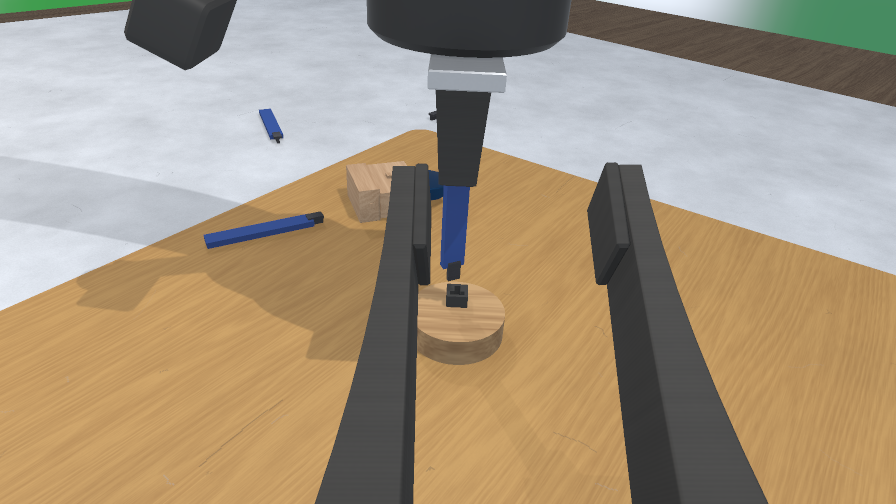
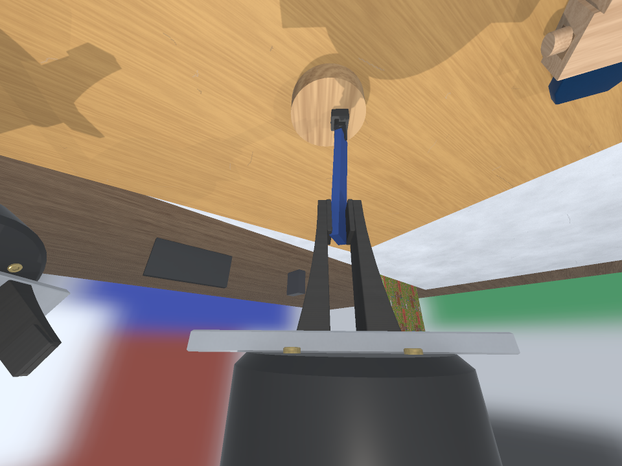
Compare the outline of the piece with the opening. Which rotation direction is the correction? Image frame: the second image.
Clockwise
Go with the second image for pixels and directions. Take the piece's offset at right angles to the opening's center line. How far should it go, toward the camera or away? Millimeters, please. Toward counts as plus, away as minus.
-3.2 mm
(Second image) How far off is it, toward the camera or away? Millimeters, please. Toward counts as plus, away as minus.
+3.2 mm
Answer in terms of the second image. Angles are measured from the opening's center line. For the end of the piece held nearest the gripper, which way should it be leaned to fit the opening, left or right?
right
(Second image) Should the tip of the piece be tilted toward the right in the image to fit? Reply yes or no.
no
